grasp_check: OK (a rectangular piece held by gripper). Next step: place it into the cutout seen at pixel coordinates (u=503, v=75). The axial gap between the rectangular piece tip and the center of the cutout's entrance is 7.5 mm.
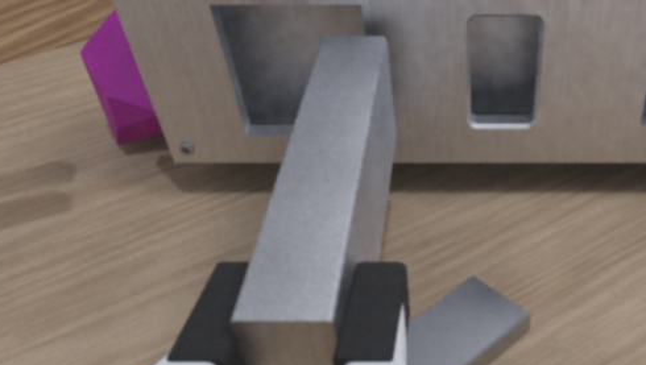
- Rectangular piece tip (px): (361, 90)
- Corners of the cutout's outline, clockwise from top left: (469, 18), (541, 18), (533, 125), (470, 125)
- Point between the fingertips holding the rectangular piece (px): (315, 289)
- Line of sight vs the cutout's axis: 29°
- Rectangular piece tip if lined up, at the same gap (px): (504, 88)
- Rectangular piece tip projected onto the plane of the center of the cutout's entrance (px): (364, 76)
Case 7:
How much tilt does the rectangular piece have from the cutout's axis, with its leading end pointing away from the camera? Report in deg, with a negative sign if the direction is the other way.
1
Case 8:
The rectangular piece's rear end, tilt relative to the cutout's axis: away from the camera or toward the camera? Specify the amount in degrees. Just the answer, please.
Toward, 1°
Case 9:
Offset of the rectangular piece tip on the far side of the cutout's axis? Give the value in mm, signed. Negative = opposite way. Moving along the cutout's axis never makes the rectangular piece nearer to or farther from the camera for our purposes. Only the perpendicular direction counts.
5.2
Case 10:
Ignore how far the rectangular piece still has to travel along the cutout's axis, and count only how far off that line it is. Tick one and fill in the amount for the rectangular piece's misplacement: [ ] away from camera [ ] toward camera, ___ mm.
Away from camera, 5.2 mm
